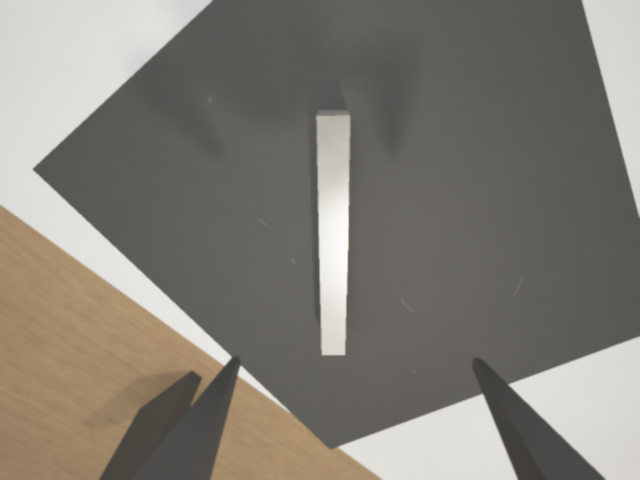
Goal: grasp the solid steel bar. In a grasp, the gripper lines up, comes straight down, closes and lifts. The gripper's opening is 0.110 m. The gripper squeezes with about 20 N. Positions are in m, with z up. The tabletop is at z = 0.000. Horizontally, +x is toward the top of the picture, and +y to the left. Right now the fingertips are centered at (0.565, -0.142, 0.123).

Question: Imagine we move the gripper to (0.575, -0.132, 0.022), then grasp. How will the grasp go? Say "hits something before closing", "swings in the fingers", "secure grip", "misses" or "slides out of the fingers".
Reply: secure grip
